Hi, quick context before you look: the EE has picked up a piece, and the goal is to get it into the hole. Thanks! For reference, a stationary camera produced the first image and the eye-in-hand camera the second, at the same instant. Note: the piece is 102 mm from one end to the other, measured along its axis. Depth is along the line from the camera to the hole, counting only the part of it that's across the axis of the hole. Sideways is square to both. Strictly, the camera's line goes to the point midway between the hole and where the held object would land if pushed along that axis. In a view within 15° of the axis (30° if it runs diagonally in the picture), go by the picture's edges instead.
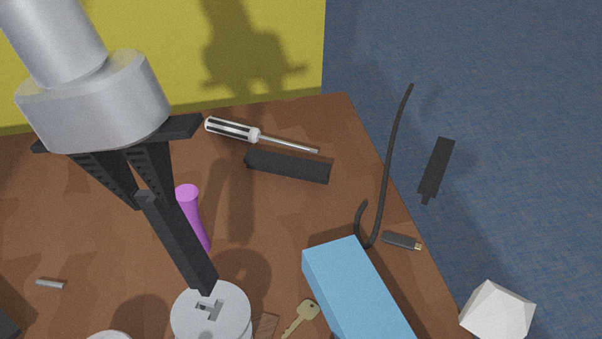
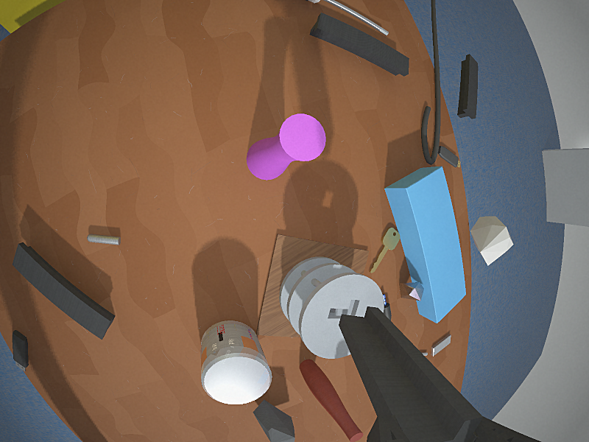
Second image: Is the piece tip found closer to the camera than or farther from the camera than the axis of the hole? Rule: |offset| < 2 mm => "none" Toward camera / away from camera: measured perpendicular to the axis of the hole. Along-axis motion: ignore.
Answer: Closer

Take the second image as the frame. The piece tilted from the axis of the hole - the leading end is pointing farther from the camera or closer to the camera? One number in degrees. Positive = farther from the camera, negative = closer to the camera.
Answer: 17

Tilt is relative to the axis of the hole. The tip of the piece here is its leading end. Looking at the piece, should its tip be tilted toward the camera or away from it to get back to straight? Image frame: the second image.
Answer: toward

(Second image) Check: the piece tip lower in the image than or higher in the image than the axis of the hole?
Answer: Higher

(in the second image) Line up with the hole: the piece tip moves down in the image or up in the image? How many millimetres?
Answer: Down, 1.8 mm
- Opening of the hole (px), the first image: (208, 307)
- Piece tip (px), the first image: (203, 286)
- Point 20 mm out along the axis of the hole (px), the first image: (205, 293)
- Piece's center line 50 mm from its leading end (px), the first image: (177, 243)
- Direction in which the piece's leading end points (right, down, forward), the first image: [0.29, 0.77, 0.56]
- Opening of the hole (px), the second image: (342, 313)
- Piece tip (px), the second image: (357, 321)
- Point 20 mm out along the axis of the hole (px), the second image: (357, 326)
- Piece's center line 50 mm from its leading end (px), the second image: (383, 363)
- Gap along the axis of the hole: 22.8 mm
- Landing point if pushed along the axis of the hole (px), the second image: (339, 307)
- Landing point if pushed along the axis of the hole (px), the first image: (206, 301)
